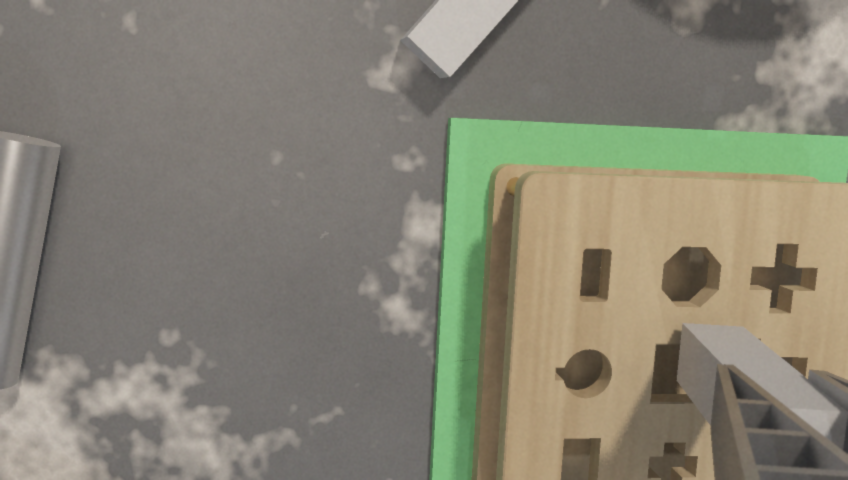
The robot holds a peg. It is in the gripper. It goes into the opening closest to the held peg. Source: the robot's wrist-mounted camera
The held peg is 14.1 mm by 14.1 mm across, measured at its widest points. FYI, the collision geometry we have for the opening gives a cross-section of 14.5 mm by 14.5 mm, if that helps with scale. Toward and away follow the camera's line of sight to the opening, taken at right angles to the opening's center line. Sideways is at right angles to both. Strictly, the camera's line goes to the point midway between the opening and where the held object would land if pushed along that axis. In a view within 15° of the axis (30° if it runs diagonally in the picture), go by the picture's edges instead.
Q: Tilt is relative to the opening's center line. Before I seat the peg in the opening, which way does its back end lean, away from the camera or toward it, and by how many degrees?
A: Toward the camera, by 10 degrees.
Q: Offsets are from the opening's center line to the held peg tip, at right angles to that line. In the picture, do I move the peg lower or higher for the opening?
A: Move it lower in the picture.
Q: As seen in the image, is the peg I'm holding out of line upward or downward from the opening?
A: upward
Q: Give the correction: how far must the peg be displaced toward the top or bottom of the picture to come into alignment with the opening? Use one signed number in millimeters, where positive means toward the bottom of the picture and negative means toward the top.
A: +8 mm
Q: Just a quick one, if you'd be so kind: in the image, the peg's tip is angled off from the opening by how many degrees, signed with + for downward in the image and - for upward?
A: -6°
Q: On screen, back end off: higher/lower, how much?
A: Lower, 6°
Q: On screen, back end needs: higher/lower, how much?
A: Higher, 6°
